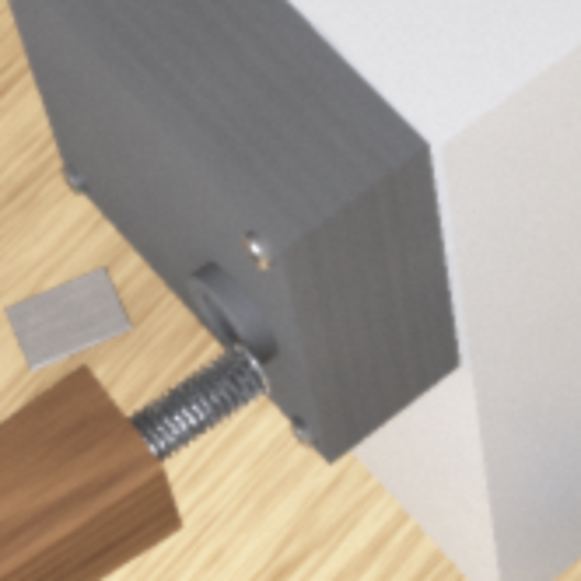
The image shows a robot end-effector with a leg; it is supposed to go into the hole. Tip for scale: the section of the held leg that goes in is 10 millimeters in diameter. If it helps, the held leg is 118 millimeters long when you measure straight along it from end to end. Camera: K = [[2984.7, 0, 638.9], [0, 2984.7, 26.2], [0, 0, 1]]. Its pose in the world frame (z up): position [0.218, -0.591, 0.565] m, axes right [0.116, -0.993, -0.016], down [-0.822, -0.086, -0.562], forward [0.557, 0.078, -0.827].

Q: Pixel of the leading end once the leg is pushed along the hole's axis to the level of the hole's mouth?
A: (261, 361)

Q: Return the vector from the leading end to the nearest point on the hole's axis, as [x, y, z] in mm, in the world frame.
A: [7.8, 8.7, -3.8]

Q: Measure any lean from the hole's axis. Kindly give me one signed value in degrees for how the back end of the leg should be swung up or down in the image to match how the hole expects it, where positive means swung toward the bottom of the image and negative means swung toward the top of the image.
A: +3°

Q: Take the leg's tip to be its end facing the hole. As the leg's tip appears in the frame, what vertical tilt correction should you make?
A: Tip tilted up

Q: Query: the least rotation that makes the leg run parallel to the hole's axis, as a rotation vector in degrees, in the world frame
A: [0, 0, 3]

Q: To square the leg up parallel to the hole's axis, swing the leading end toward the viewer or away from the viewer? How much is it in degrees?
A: 1° away

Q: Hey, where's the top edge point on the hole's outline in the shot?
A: (200, 296)

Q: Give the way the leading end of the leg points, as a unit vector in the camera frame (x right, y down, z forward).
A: [0.79, -0.51, 0.34]

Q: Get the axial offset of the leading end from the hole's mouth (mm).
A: 1.4

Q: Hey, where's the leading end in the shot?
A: (254, 366)

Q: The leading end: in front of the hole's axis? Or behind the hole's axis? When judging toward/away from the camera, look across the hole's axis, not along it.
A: In front

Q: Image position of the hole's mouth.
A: (220, 324)

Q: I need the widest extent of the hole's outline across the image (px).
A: 70

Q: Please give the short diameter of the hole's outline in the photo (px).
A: 14

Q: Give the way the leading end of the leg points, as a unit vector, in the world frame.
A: [0.70, -0.71, 0.00]

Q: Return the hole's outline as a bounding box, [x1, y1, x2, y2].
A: [199, 295, 242, 353]

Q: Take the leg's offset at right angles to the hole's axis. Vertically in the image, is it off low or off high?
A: Low

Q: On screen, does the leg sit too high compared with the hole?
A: No

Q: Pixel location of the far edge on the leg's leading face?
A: (250, 369)

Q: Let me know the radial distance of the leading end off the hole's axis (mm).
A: 12.3

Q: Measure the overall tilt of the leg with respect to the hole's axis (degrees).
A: 3
